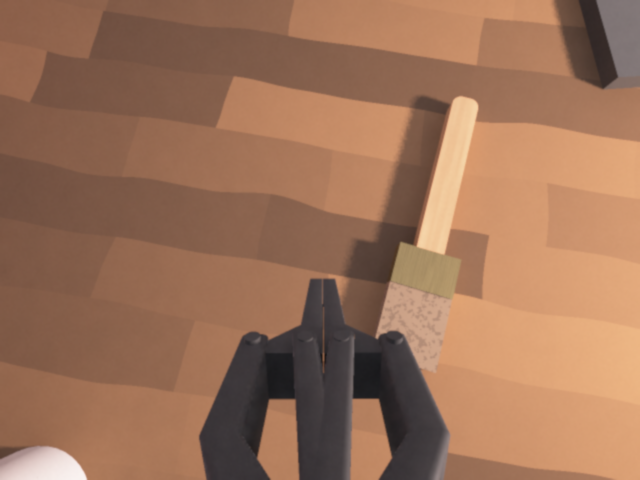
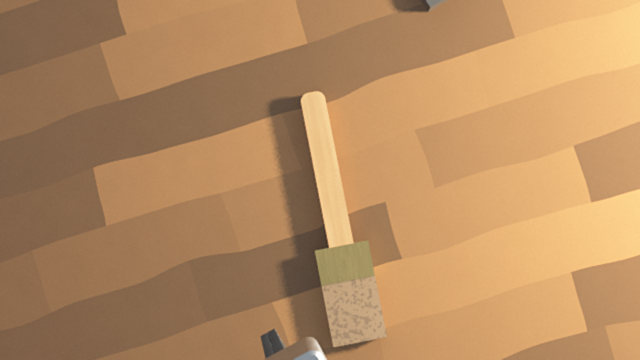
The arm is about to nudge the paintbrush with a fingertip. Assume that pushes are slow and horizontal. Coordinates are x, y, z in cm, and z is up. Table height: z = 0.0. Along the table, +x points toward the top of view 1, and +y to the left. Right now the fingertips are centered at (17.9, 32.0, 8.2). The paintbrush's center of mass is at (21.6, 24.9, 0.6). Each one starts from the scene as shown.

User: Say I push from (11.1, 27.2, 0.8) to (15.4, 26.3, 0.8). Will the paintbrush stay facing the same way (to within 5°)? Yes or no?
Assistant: Yes

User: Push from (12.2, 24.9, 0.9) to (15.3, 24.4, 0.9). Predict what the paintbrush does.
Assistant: It slides along with almost no turn.

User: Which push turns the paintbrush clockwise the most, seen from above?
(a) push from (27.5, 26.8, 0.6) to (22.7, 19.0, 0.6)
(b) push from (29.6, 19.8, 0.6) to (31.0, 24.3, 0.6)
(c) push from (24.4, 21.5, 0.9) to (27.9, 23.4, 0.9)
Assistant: (a)
